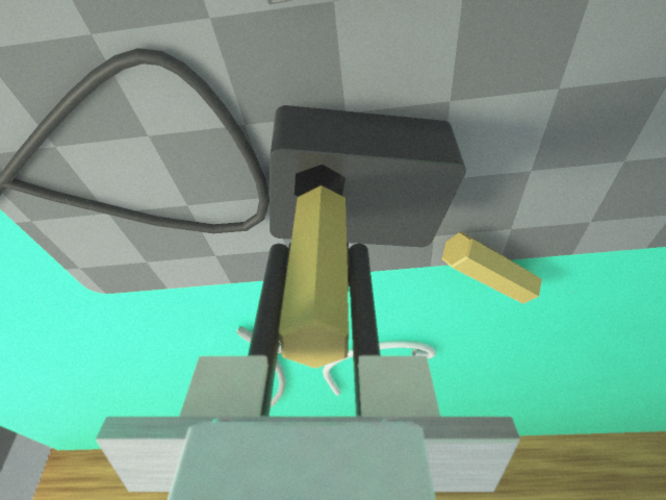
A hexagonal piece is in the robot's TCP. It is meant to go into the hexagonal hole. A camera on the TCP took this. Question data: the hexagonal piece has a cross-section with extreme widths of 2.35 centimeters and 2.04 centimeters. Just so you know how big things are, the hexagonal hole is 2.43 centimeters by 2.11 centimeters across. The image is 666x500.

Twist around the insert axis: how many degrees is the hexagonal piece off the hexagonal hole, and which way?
7°, counterclockwise
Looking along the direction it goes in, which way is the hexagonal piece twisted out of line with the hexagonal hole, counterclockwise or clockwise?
It's twisted 7° counterclockwise out of line.
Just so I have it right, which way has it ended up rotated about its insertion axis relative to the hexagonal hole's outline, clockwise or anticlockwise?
Anticlockwise
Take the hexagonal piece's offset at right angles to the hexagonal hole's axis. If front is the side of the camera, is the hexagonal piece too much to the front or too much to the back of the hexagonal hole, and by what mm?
Too much to the back, 8 mm.
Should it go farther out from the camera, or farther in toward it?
Farther in toward the camera, 8 mm.
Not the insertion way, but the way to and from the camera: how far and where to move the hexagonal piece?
8 mm closer to the camera
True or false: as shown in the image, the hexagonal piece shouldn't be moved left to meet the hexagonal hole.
False
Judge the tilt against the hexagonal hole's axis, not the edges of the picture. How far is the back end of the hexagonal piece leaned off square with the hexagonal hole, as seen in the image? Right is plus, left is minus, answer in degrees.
-2°
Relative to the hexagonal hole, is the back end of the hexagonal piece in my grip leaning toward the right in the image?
No
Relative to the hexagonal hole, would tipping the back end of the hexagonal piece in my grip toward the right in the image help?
Yes
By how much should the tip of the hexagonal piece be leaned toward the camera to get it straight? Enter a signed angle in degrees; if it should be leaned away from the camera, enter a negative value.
12°
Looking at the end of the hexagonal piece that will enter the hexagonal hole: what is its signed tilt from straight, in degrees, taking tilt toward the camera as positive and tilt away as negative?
-12°
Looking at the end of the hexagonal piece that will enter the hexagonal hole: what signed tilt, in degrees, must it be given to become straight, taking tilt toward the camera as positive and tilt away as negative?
12°
